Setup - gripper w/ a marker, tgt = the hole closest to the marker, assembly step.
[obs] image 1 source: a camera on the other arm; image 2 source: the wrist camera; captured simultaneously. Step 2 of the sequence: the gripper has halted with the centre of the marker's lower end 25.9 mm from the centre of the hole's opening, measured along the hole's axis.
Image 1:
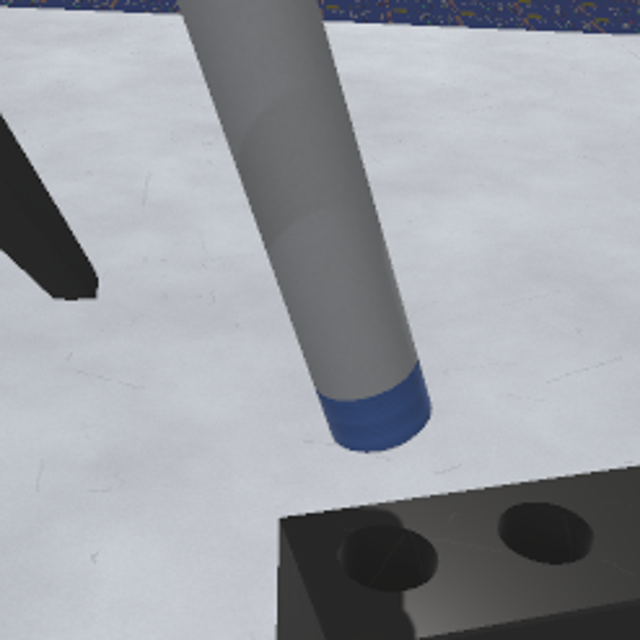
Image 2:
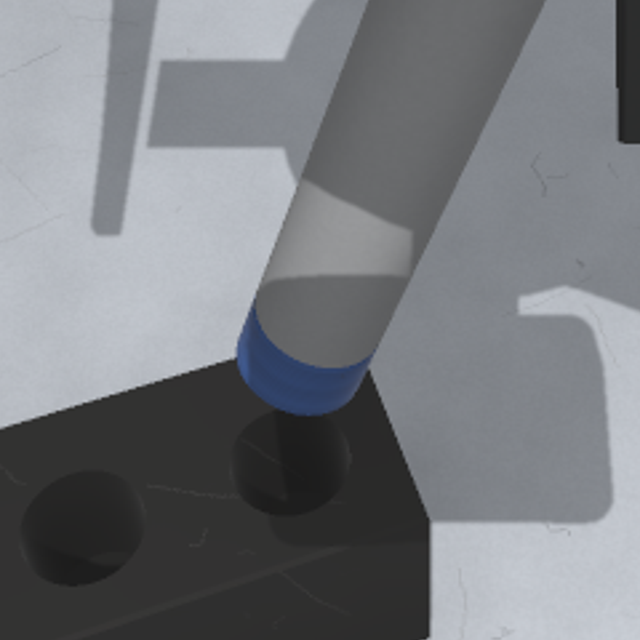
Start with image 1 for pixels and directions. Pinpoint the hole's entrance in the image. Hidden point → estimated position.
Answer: (388,557)
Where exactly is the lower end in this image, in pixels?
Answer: (382,423)
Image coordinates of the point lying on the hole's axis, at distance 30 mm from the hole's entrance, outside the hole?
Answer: (402,408)
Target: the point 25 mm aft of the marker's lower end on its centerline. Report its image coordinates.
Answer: (339,288)
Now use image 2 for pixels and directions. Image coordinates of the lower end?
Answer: (297,364)
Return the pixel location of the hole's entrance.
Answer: (289,460)
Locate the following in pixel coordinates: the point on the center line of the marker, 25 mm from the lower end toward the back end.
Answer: (352,237)
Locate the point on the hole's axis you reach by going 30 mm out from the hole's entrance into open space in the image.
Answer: (273,334)
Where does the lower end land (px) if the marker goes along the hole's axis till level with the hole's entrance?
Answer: (309,471)
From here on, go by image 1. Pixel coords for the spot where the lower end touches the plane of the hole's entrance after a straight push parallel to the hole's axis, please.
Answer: (371,549)
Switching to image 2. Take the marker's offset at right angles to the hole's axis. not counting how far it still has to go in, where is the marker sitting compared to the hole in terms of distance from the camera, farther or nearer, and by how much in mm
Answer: nearer, 2.2 mm
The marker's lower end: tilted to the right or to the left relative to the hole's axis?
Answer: Left
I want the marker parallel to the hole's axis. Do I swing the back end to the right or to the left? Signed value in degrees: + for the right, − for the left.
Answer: -18.6
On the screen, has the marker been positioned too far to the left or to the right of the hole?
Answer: It has been positioned too far to the right.
